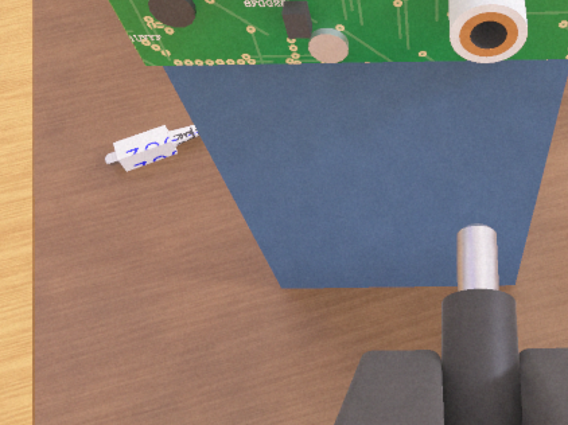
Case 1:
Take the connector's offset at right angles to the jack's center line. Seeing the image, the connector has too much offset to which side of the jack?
The left
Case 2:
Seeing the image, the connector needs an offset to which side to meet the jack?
The right
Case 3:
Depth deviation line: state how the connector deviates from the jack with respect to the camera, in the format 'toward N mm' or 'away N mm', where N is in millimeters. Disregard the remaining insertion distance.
away 1 mm
